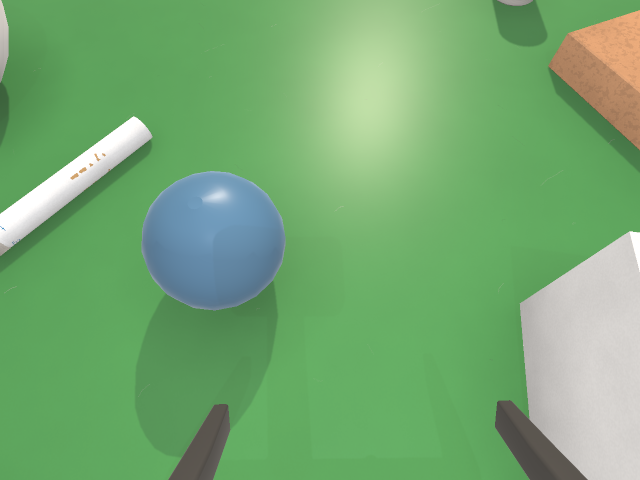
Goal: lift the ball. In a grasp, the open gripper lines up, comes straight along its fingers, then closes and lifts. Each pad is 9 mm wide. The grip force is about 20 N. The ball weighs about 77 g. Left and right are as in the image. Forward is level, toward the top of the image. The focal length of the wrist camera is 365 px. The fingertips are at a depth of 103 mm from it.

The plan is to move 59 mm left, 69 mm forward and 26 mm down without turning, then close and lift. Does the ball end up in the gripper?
Yes

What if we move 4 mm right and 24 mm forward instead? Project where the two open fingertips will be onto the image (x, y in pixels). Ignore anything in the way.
[250, 332] and [490, 328]

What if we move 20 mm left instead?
[157, 418] and [423, 414]

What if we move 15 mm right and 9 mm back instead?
[282, 453] and [560, 449]

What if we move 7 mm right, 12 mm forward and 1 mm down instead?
[259, 373] and [509, 370]

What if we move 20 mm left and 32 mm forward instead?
[179, 308] and [411, 304]

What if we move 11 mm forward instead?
[233, 376] and [487, 372]

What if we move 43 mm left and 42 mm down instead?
[143, 421] and [337, 418]

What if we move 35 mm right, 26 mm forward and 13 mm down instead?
[349, 335] and [567, 332]
